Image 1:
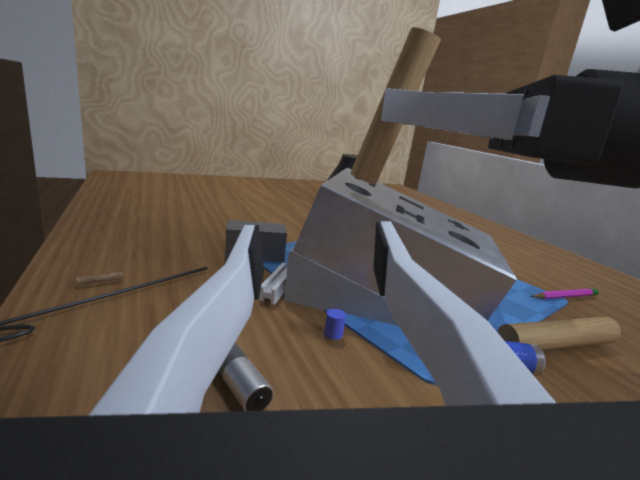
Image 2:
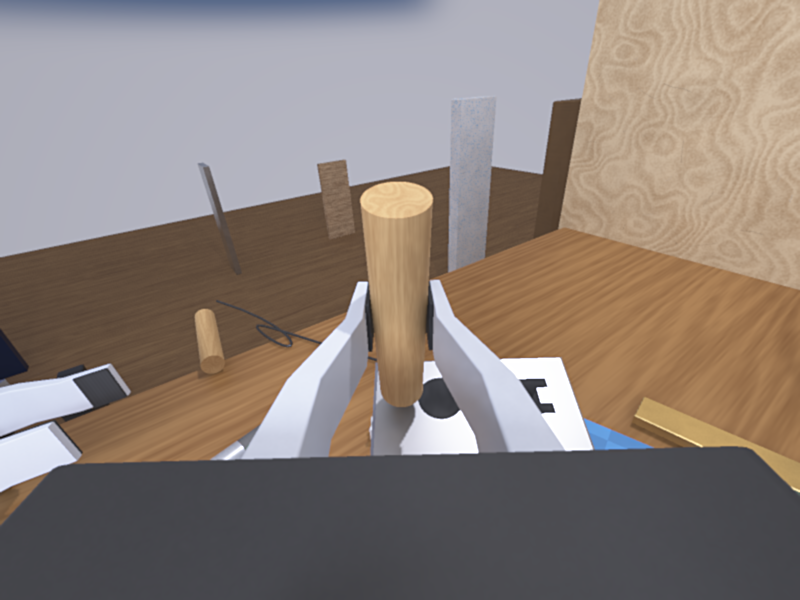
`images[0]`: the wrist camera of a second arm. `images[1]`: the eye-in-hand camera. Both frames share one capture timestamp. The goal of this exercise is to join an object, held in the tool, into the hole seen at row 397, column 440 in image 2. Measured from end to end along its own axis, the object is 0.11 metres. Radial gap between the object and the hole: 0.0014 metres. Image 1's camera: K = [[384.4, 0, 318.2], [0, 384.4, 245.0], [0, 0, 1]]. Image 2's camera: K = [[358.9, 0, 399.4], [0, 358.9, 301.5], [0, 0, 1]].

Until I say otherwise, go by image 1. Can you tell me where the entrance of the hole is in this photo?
(358, 189)
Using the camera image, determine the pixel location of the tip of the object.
(363, 178)
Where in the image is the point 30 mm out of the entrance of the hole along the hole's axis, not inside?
(373, 157)
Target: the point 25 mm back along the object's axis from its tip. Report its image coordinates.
(376, 148)
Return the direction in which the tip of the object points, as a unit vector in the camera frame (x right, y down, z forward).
[-0.36, 0.87, 0.34]
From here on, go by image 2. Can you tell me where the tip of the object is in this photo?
(401, 387)
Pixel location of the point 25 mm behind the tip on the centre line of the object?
(400, 359)
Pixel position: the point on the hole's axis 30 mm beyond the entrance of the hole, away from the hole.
(442, 367)
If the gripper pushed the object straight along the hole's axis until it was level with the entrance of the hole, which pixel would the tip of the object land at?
(402, 400)
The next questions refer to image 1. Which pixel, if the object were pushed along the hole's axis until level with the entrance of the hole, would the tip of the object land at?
(355, 194)
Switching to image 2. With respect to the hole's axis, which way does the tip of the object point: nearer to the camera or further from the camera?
Nearer
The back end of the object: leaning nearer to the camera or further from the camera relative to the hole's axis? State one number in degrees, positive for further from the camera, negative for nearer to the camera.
2
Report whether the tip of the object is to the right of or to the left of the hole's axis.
Left
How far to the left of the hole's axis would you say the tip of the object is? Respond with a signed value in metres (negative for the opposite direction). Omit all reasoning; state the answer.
0.0210
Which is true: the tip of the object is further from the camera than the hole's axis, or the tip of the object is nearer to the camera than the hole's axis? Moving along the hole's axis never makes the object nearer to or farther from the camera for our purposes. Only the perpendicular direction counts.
Nearer
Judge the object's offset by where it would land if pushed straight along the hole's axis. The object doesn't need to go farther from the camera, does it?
Yes, it does.
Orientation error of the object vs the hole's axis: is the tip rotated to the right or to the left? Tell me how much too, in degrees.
2 deg left
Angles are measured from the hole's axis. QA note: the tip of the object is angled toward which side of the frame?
Left
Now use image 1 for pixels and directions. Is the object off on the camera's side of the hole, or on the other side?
the camera's side
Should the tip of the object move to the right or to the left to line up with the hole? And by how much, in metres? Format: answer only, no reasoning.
0.0001 m right
